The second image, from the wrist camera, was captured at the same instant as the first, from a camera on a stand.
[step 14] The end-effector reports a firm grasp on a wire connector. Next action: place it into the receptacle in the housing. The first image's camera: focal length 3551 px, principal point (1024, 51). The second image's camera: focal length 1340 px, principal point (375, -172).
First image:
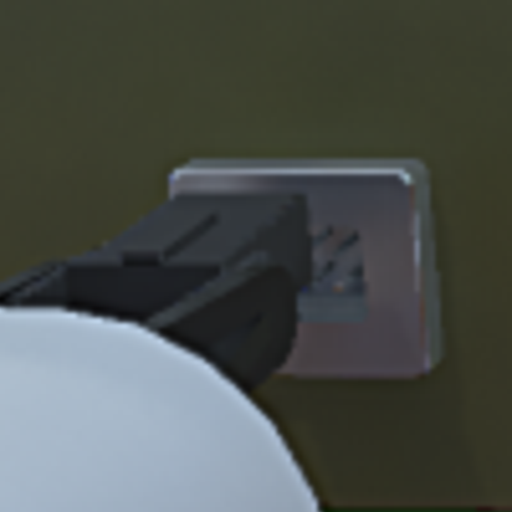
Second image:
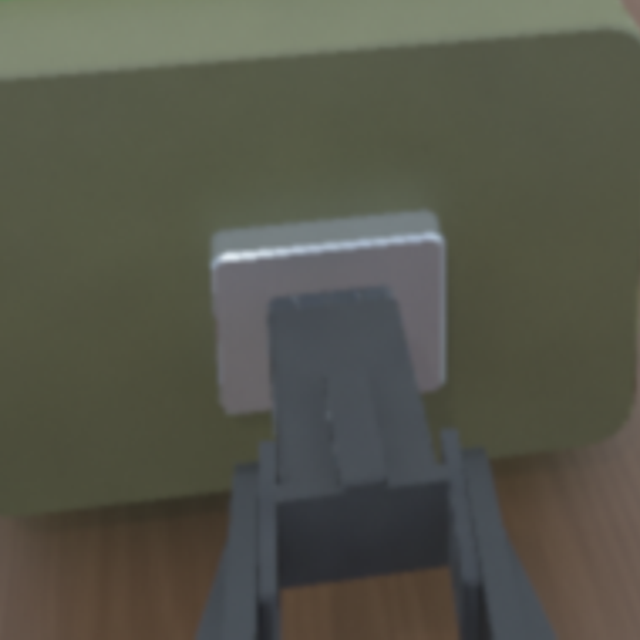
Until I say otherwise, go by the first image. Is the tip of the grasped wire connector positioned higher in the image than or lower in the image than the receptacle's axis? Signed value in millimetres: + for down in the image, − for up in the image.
-8
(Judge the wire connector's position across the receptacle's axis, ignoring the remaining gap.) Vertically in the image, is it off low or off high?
High
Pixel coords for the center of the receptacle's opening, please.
(297, 275)
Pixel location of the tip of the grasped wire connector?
(245, 237)
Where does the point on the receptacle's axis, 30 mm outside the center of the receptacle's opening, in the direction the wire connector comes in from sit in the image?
(197, 359)
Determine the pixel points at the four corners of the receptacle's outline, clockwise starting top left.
(225, 227), (359, 228), (368, 323), (235, 322)
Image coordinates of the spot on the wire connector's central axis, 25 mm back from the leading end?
(158, 306)
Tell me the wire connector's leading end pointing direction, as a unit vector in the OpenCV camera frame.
[0.15, -0.24, 0.96]
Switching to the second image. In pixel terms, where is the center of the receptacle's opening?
(331, 327)
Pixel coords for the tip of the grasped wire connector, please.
(333, 340)
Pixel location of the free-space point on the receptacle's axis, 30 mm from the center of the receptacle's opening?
(360, 515)
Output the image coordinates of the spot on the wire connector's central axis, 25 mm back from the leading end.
(361, 509)
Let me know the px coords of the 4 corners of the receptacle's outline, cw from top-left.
(267, 297), (393, 284), (394, 356), (271, 370)
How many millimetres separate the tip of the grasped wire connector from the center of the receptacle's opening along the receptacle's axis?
12 mm
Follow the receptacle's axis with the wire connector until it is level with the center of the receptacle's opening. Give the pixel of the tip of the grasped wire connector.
(323, 275)
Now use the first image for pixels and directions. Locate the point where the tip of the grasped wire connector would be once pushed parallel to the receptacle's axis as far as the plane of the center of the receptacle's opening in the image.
(284, 207)
